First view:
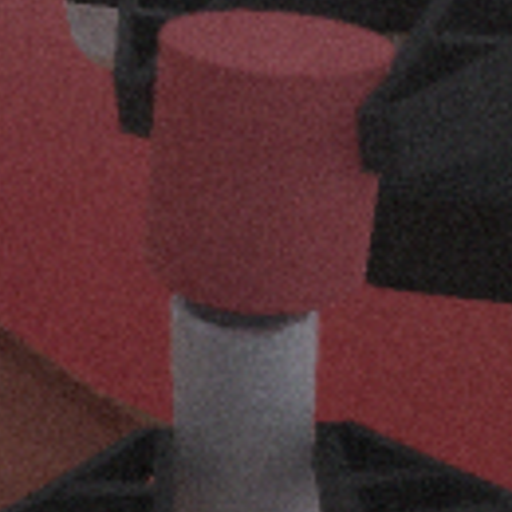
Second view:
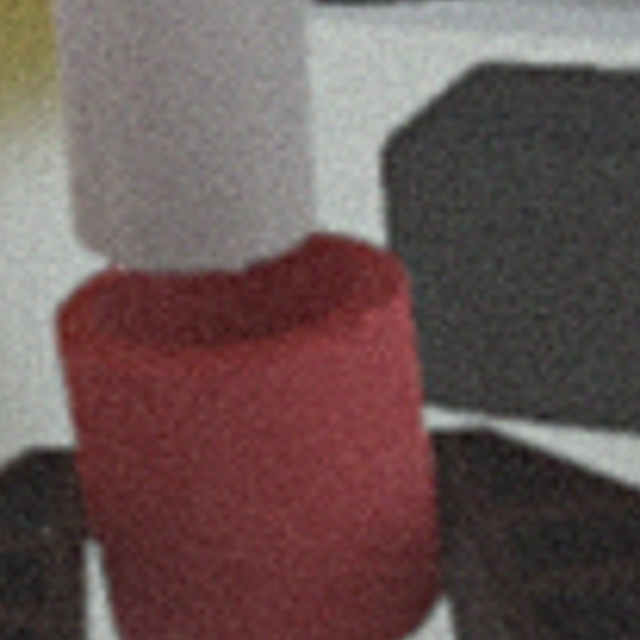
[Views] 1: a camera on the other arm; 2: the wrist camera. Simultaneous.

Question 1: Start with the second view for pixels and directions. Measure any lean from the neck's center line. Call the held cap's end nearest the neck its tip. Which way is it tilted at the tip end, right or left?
left
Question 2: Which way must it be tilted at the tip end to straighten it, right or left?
right
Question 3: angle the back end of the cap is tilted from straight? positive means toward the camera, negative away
+2.6°
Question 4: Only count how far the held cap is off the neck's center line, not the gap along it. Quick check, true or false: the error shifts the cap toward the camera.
False
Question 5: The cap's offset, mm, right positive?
1.4 mm
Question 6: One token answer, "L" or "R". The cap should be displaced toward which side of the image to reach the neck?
L
